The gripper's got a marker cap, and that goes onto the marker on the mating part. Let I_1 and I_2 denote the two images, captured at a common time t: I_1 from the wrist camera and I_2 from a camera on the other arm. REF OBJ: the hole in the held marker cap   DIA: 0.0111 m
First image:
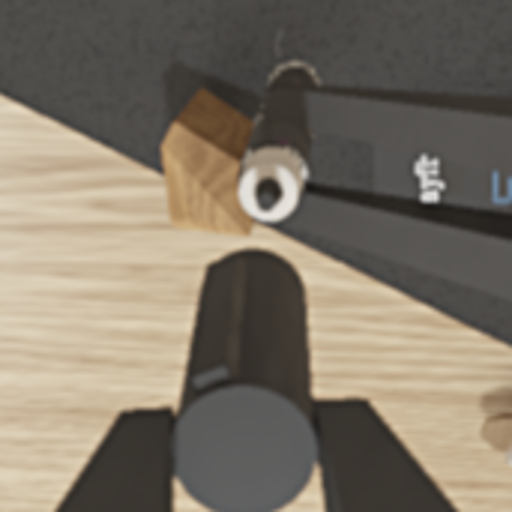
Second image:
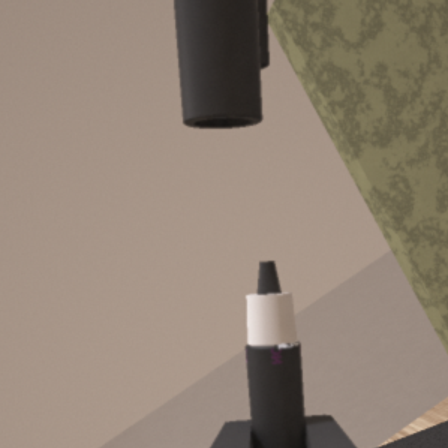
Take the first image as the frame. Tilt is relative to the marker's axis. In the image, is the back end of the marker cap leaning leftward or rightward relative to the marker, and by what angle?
Rightward, 3°
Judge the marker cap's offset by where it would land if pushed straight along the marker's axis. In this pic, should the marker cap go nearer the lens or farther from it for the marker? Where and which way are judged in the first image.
Nearer
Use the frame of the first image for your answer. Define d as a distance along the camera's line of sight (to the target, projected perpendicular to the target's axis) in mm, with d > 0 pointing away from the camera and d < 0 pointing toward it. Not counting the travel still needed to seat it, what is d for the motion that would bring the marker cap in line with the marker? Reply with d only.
-6
